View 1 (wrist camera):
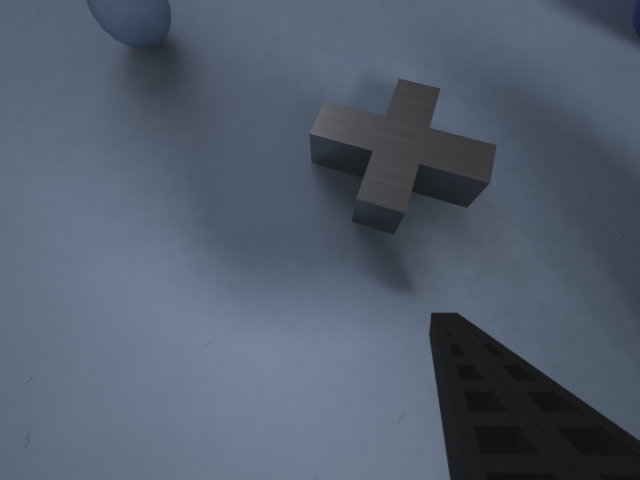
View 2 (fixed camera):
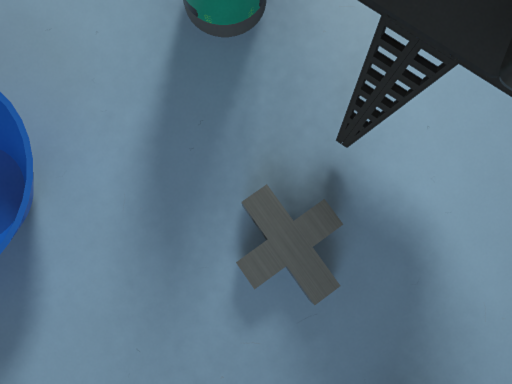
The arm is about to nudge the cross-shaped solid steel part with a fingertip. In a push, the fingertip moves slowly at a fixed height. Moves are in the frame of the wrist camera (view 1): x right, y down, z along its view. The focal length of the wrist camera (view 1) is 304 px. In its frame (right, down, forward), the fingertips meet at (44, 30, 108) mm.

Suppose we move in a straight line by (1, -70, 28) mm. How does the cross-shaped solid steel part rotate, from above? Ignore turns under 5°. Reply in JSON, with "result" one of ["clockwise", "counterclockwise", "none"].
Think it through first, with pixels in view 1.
The push goes from (443, 323) to (420, 148).
In view 1, it goes mostly up.
The center of mass is at (396, 154). Projected to the push's height, it's at (398, 147).
The push's line passes right of the center of mass.
Pushing up, right of the center of mass, turns it counterclockwise.
Answer: {"result": "counterclockwise"}

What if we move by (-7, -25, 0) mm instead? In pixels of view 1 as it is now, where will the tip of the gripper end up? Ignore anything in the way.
(423, 253)

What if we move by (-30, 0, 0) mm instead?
(357, 323)

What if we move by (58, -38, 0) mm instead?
(606, 217)
